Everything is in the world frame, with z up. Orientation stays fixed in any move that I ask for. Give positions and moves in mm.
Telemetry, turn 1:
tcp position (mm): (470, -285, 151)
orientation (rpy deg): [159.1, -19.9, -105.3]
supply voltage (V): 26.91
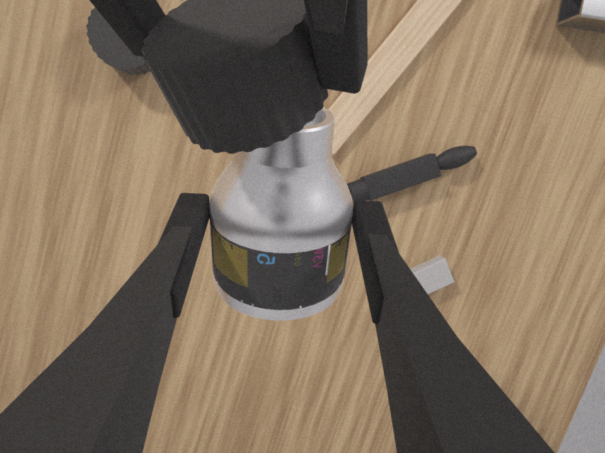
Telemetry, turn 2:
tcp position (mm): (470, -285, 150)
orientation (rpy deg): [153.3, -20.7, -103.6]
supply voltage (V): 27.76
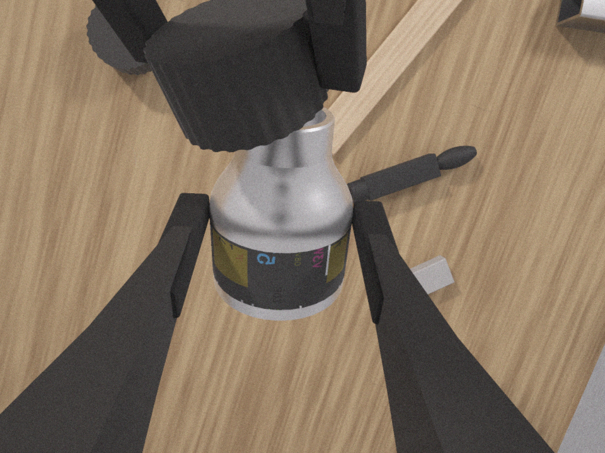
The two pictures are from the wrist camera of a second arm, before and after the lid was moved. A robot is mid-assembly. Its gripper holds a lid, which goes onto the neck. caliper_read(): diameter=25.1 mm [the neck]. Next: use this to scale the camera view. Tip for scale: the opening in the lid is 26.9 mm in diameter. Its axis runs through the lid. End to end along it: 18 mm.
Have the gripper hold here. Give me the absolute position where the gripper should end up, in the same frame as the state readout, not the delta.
(470, -285, 150)
